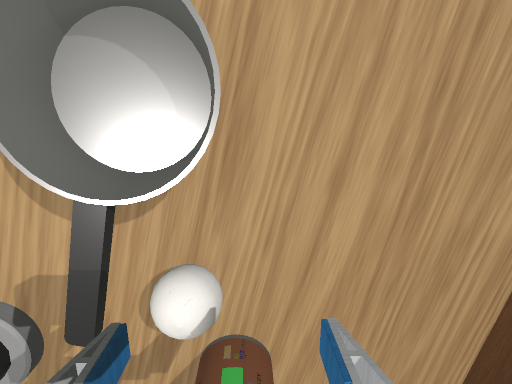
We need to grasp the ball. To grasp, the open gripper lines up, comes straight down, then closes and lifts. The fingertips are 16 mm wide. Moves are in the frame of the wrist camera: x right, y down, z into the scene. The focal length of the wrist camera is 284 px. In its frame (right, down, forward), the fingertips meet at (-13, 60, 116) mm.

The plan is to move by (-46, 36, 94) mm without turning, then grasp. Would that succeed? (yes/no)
no

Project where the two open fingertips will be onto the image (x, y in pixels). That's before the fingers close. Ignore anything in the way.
(124, 322) and (229, 319)

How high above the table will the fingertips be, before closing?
58 mm
